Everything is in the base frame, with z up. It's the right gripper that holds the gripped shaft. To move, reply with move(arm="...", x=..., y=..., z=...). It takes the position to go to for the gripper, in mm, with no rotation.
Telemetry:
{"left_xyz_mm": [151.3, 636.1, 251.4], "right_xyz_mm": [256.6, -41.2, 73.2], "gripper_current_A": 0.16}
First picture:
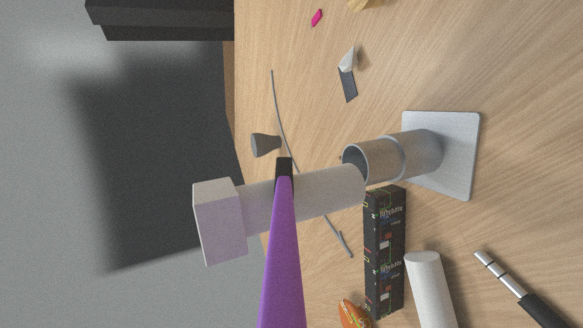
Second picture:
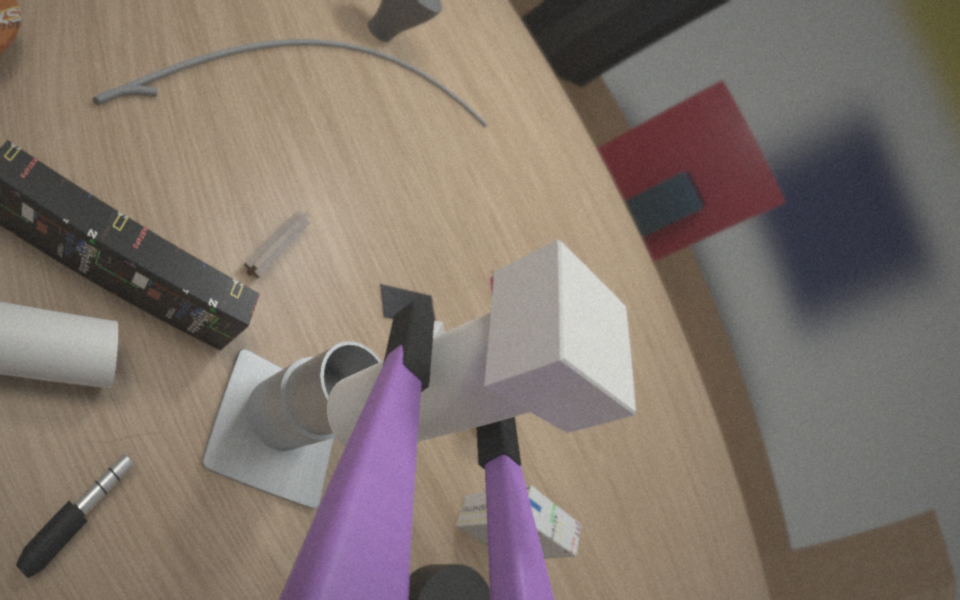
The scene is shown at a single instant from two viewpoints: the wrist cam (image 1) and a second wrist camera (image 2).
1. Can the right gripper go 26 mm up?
move(arm="right", x=256.6, y=-41.2, z=99.2)
